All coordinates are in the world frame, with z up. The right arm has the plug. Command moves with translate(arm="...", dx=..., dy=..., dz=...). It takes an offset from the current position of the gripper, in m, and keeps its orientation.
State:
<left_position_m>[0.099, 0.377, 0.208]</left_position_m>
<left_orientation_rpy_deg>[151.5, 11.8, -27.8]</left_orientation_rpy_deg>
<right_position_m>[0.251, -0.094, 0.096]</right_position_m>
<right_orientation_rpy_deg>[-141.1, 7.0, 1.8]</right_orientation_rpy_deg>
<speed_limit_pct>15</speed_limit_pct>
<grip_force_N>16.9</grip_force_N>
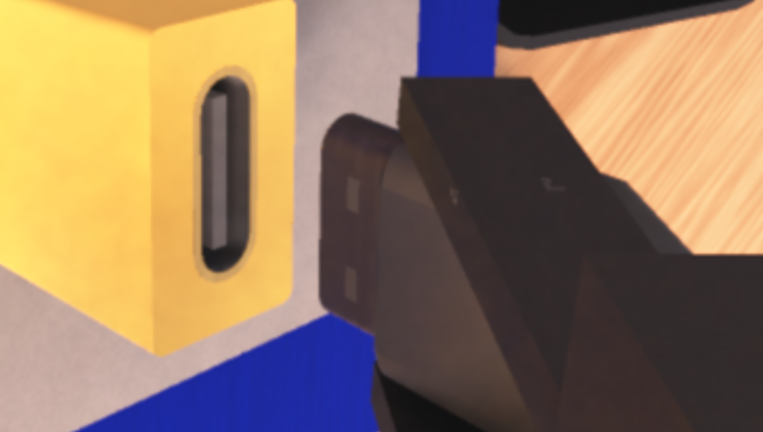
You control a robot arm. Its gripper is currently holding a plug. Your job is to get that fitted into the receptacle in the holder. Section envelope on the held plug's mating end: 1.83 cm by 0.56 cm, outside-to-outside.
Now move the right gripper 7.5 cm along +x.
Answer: translate(arm="right", dx=0.075, dy=0.000, dz=0.000)
